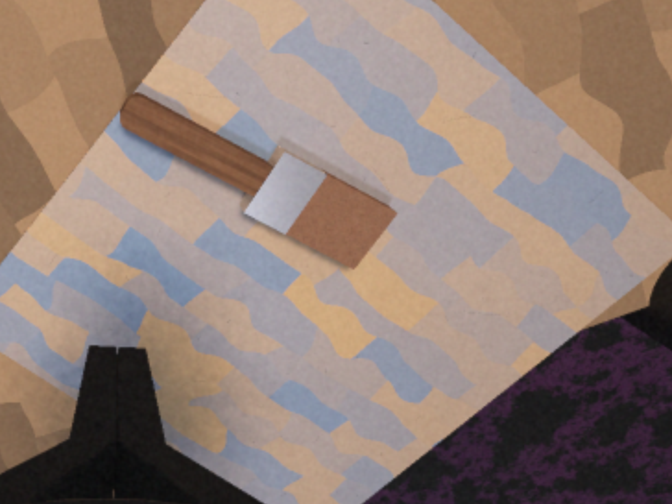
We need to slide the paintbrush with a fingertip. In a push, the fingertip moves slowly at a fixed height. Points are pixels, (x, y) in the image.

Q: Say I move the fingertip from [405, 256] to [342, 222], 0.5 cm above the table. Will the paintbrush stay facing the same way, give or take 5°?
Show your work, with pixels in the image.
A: In the image, it goes mostly left.
The center of mass is at [268, 183].
The push's line passes through the center of mass.
Pushing left, through the center of mass, slides it with almost no turn.
Answer: Yes.
